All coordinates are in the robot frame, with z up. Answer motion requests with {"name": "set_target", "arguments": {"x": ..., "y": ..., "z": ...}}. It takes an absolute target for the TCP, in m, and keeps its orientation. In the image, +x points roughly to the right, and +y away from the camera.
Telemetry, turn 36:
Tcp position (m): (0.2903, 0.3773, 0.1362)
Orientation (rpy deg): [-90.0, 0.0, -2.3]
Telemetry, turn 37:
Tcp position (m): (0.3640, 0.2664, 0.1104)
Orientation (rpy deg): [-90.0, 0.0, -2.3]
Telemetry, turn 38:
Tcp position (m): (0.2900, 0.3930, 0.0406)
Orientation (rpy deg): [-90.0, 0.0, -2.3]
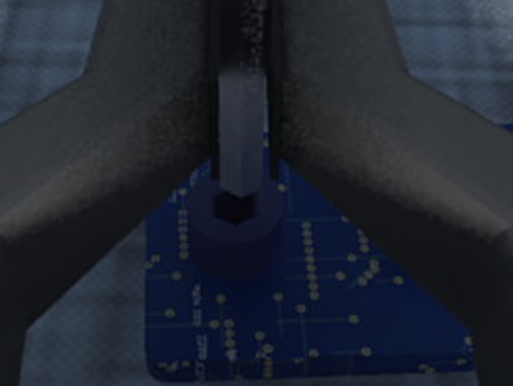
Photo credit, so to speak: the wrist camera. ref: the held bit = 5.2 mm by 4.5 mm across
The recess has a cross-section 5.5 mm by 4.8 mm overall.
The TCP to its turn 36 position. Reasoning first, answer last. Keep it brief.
Now at (0.2900, 0.3930, 0.0406)
Move by (0.0003, -0.0157, 0.0956)
x: 0.2900 + 0.0003 = 0.2903
y: 0.3930 - 0.0157 = 0.3773
z: 0.0406 + 0.0956 = 0.1362
Final answer: {"name": "set_target", "arguments": {"x": 0.2903, "y": 0.3773, "z": 0.1362}}
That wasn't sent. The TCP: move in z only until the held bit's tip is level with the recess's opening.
{"name": "set_target", "arguments": {"x": 0.2900, "y": 0.3930, "z": 0.0362}}
